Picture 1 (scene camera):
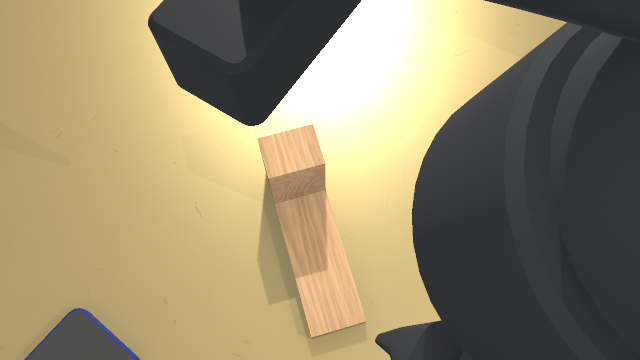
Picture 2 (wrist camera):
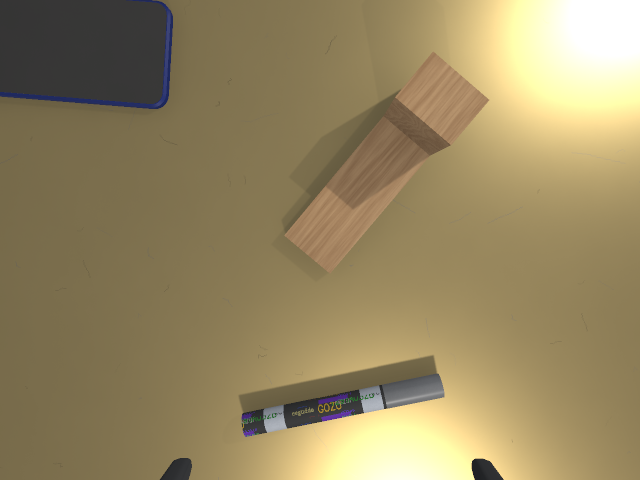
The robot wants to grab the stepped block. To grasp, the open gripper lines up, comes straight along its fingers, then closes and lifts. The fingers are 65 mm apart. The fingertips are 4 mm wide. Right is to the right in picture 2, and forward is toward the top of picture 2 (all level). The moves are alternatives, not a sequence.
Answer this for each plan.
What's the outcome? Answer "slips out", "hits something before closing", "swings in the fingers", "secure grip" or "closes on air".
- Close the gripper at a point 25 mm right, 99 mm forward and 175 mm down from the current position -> hits something before closing
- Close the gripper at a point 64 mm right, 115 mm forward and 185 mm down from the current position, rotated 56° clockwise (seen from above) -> secure grip
